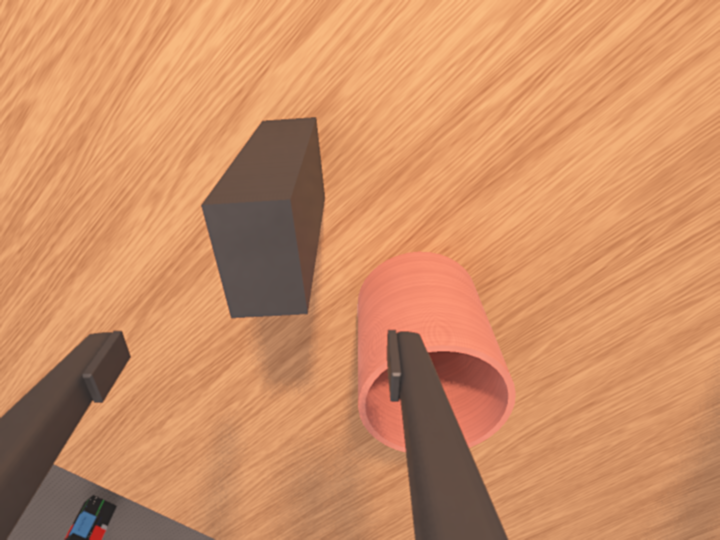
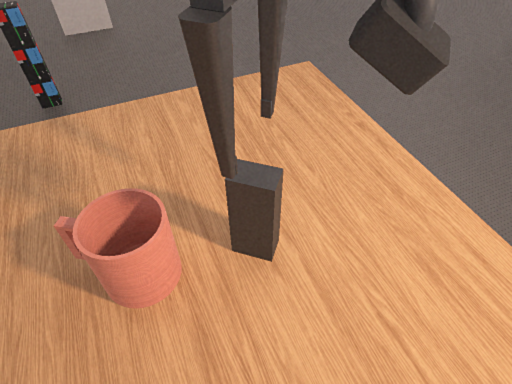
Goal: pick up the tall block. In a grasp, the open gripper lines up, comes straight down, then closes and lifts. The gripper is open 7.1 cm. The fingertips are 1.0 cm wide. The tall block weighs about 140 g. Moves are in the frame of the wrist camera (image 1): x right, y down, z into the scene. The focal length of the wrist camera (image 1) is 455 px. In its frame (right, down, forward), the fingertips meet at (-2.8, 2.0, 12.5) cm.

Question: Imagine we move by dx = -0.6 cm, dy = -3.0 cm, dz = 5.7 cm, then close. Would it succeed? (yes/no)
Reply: yes

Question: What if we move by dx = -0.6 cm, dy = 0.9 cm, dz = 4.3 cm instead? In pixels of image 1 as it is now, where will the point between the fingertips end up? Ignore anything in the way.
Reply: (268, 347)

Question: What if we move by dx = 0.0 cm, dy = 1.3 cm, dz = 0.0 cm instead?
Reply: (257, 389)
